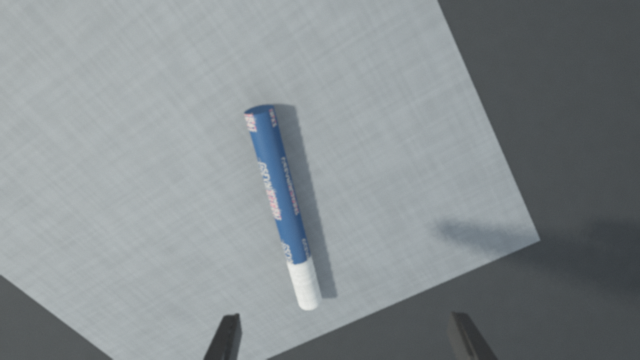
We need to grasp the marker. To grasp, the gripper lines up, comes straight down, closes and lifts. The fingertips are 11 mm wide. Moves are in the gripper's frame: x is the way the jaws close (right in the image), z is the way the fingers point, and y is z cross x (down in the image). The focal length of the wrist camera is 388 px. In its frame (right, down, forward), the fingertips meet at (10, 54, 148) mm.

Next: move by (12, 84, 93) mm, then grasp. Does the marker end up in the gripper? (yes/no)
no
